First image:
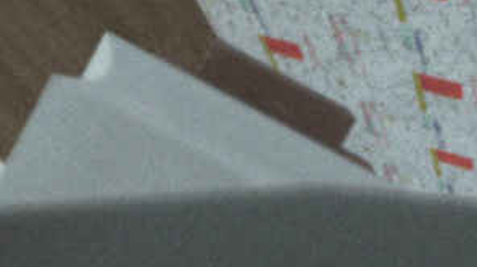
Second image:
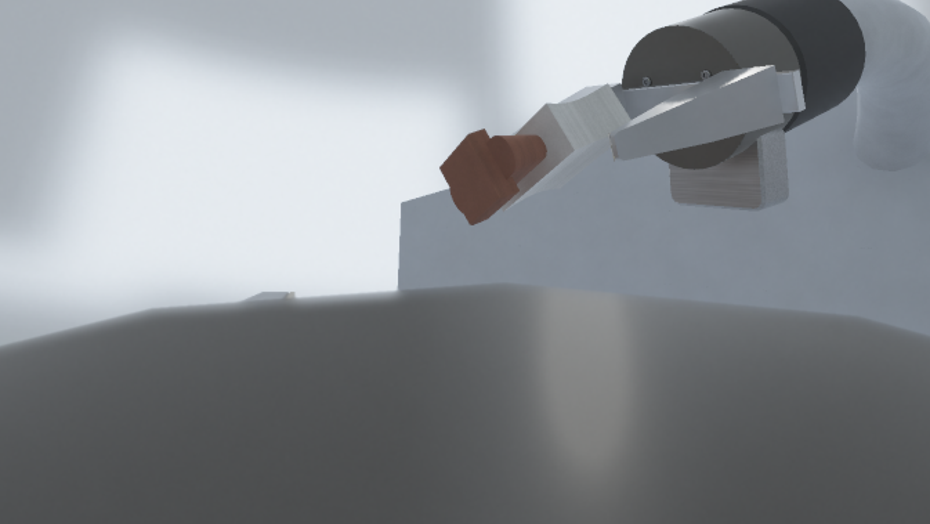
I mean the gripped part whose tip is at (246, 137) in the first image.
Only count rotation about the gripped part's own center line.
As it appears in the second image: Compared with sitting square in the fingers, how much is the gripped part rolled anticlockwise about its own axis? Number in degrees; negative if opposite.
+28.1
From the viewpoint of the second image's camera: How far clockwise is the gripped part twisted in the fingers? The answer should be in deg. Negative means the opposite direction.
-28.1
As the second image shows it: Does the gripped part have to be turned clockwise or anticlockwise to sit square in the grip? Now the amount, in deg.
Clockwise, 28.1 degrees
